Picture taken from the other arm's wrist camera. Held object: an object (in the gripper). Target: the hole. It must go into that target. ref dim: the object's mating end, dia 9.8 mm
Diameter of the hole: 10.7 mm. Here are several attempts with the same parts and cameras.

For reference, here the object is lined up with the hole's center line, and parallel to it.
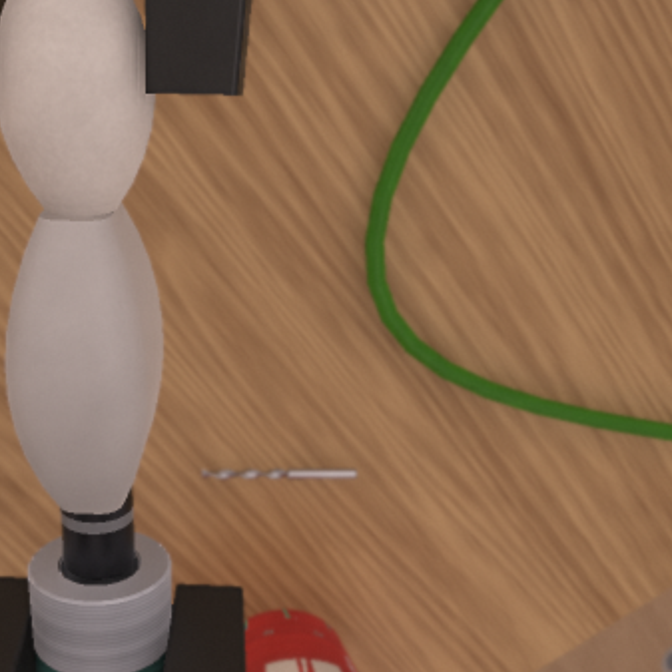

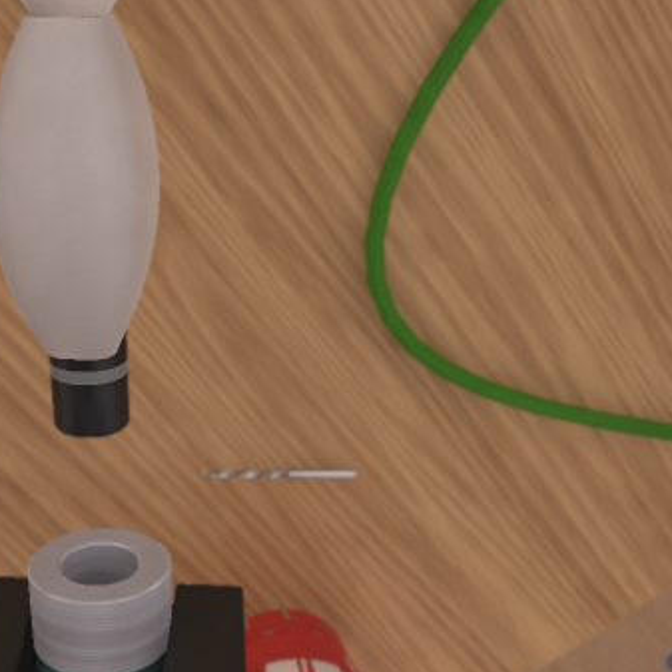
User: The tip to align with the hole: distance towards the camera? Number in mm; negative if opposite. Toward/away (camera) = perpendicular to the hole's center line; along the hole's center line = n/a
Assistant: 0

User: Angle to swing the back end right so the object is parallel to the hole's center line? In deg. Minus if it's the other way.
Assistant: 0

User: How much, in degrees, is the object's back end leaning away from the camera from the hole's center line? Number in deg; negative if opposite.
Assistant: 0

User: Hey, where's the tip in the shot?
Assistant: (92,422)

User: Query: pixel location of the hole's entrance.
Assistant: (99,562)

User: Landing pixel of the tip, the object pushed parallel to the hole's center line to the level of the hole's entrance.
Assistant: (99,562)

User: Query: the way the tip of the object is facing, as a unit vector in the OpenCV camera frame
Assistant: [-0.01, 0.90, 0.44]

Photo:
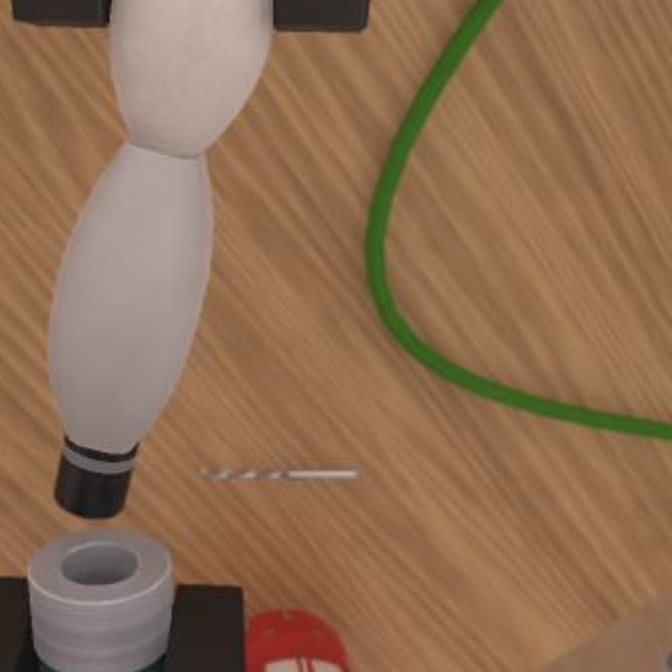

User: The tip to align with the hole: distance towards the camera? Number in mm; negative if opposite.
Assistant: 2

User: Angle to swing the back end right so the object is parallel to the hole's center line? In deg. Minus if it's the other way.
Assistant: -13

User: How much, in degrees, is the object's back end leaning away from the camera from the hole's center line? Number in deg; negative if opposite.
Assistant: -2

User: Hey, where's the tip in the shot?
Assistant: (88,501)

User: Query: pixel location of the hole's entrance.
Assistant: (99,562)

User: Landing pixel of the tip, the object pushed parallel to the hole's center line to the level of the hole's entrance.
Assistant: (91,556)

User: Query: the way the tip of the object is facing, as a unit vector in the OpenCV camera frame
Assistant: [-0.25, 0.87, 0.43]

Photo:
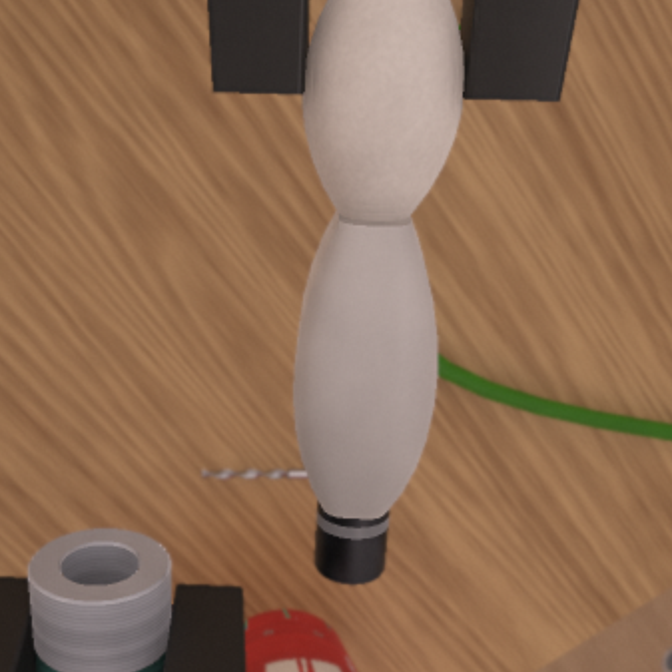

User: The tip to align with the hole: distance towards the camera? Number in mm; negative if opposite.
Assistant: -1

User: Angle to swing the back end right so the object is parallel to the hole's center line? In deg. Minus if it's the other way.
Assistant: 0

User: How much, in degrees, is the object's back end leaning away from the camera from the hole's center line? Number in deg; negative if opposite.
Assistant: 0

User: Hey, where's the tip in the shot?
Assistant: (349,566)

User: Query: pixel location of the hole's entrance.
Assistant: (99,562)

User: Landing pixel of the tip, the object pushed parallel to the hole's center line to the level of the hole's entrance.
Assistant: (349,567)

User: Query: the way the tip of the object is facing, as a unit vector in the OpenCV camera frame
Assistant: [-0.01, 0.90, 0.44]

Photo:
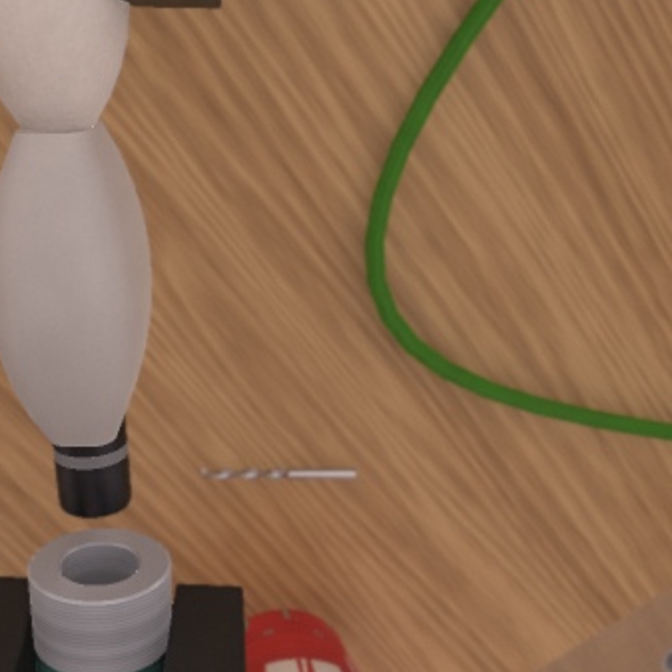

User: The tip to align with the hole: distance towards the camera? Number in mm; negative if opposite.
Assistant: 0

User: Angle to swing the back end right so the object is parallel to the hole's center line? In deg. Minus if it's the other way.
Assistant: 2

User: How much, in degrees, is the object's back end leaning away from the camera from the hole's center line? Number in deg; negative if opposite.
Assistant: 1

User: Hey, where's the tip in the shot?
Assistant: (95,501)

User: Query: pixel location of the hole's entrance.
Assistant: (99,562)

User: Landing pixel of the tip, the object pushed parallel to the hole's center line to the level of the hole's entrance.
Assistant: (99,562)

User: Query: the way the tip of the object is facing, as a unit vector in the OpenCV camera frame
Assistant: [0.03, 0.90, 0.44]

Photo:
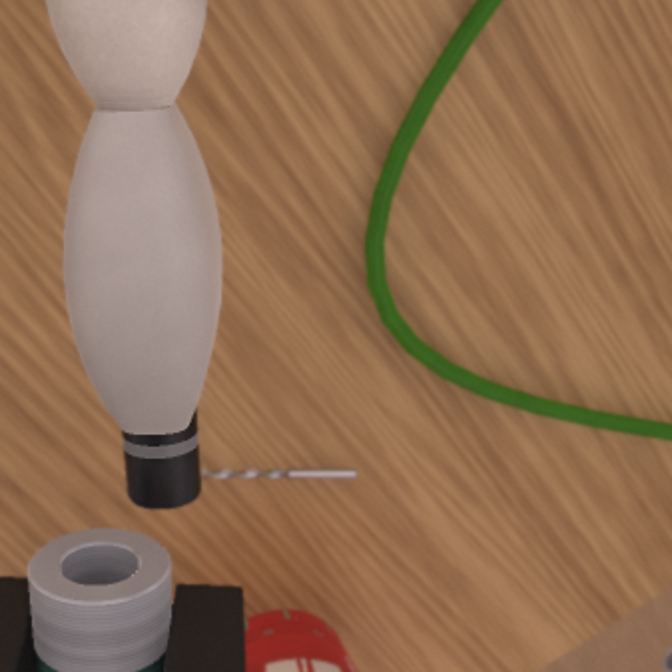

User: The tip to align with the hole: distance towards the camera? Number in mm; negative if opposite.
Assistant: -3

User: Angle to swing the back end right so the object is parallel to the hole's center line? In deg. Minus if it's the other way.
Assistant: 3

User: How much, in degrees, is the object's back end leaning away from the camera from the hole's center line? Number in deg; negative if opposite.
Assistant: 3

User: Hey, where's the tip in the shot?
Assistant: (164,493)

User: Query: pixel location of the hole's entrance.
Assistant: (99,562)

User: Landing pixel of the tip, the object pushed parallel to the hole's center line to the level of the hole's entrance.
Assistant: (166,570)

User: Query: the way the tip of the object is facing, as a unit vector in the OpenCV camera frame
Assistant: [0.04, 0.91, 0.40]

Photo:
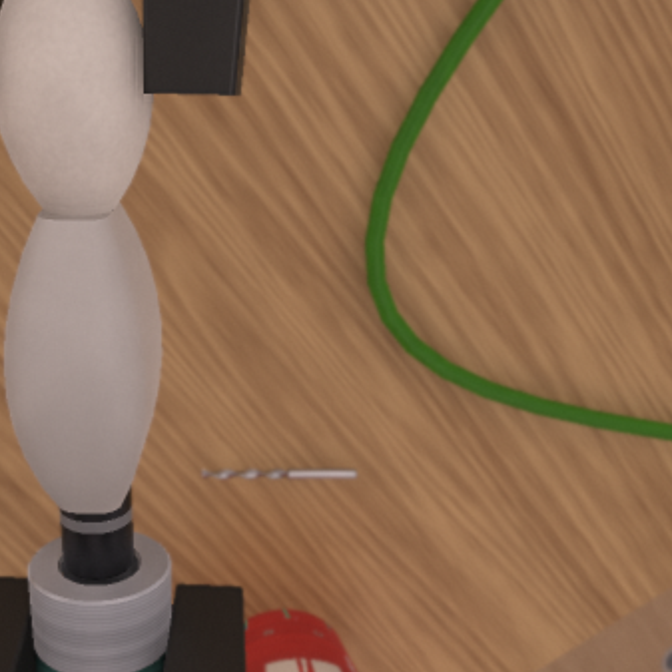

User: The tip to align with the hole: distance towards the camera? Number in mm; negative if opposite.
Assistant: 0

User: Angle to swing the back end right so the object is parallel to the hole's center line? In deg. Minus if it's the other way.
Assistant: 0

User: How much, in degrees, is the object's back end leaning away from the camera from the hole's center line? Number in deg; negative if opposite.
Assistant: 0

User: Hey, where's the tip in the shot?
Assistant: (98,561)

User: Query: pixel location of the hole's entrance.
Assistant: (99,562)

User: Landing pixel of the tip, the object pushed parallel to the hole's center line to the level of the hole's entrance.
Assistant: (98,562)

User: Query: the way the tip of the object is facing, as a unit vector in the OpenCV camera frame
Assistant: [-0.01, 0.90, 0.44]

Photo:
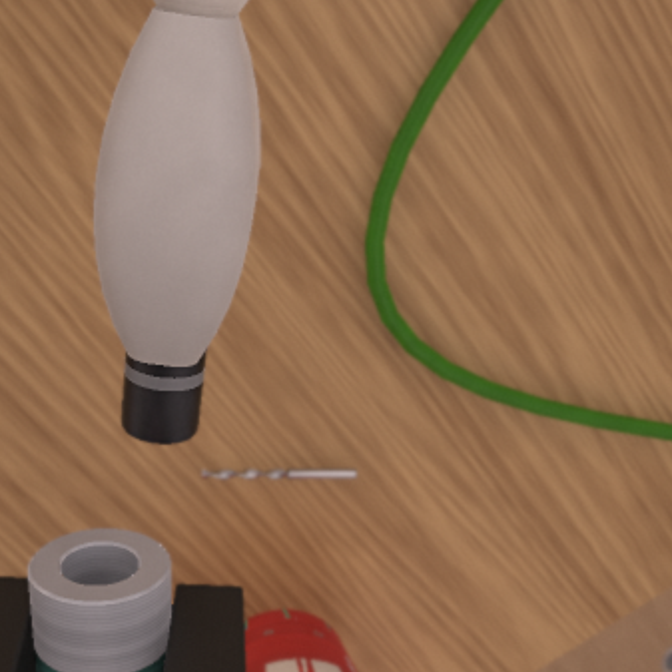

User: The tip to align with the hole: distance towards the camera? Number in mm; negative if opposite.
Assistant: -5

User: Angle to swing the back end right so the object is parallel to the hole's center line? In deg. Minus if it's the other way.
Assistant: -6

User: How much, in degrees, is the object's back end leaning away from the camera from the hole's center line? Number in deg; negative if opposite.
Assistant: -2

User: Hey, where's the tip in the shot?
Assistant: (159,427)

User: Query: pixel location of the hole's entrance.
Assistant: (99,562)

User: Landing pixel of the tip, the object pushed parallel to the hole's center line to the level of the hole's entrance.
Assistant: (162,578)

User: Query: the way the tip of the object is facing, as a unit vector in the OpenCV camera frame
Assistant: [-0.12, 0.88, 0.46]
